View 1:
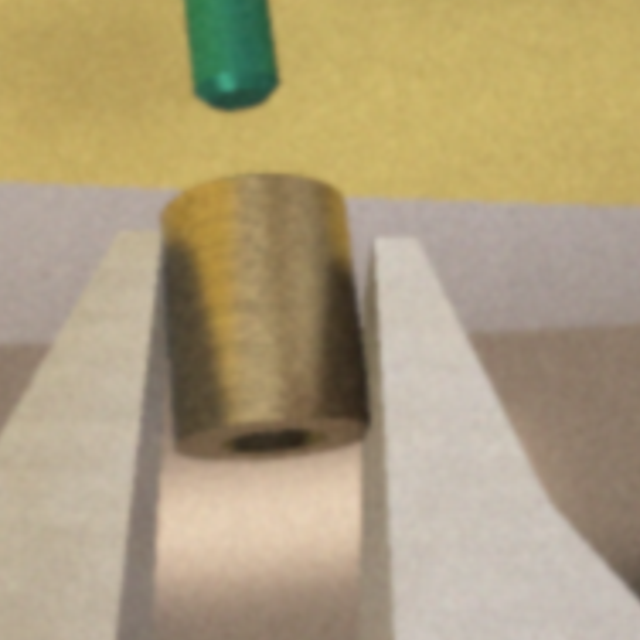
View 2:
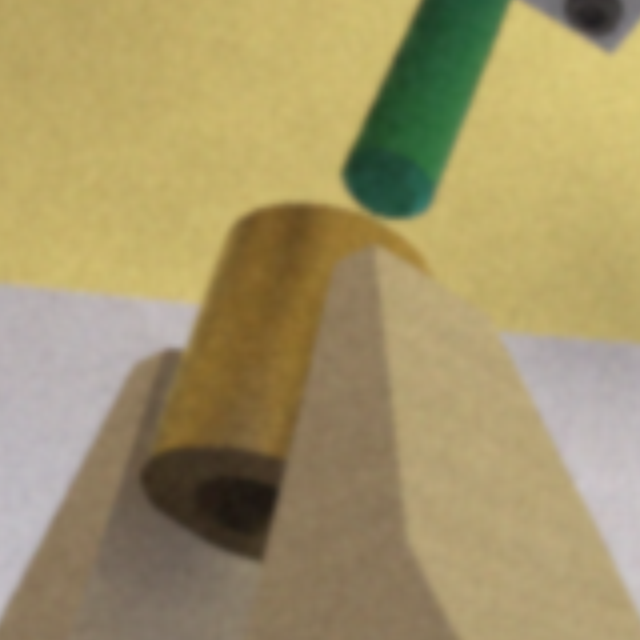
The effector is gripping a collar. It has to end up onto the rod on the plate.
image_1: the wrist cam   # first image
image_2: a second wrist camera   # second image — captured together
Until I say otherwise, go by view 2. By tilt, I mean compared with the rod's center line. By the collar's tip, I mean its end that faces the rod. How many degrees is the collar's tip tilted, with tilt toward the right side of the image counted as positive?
-6°

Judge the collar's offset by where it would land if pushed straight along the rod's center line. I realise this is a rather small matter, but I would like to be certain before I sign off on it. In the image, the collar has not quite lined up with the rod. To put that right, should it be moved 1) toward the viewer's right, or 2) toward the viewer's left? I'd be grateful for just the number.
1

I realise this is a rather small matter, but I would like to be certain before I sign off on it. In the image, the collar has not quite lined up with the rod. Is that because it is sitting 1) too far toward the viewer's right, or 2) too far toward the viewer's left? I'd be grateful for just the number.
2

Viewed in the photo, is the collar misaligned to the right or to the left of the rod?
Left

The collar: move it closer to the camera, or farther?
Farther

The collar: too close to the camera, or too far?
Too close

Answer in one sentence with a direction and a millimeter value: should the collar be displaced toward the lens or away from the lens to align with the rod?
It should be displaced 0.7 mm away from the lens.

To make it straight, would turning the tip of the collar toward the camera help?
No

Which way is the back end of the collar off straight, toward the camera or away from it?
Away from the camera, by 2°.

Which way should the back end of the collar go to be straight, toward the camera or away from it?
Toward the camera, by 2°.
